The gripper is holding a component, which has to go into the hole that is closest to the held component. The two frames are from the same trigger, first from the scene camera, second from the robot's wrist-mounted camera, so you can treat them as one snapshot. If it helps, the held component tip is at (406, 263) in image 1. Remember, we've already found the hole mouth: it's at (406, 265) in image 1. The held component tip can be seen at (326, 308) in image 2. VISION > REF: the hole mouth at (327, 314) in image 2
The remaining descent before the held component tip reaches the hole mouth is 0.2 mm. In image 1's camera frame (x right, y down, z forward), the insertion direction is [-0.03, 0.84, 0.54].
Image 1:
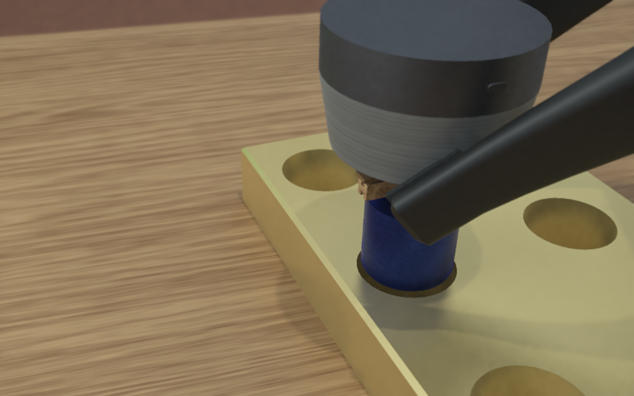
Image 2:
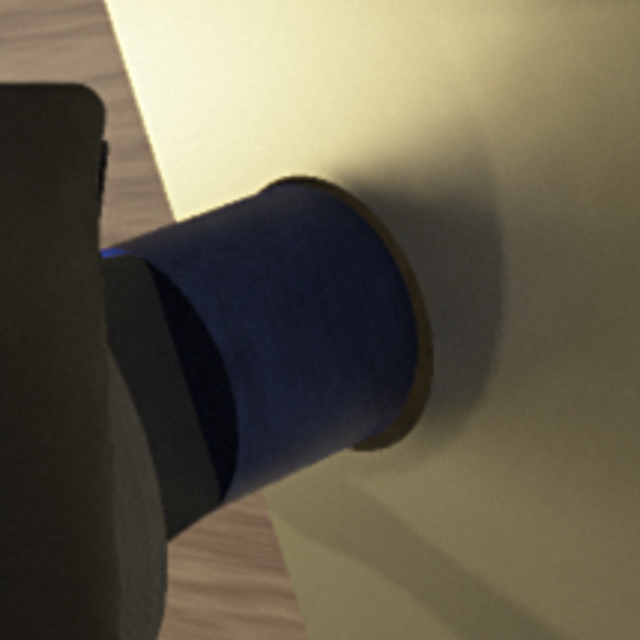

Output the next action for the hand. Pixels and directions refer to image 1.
It's lined up and straight, so slide it straight in.
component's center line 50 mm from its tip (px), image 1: (422, 118)
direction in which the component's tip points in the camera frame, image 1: [-0.03, 0.84, 0.54]
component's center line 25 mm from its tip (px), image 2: (145, 385)
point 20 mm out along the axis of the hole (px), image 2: (184, 375)
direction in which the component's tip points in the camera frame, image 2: [0.75, -0.28, 0.59]
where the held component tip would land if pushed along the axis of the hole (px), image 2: (327, 308)
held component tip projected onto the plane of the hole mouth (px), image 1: (406, 263)
